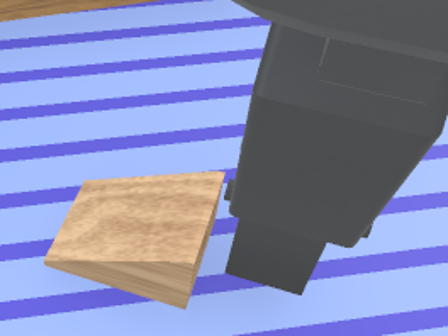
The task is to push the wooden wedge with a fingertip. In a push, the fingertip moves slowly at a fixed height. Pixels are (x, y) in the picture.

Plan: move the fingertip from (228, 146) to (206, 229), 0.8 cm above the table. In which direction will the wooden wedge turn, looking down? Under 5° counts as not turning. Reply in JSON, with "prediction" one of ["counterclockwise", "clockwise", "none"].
{"prediction": "clockwise"}
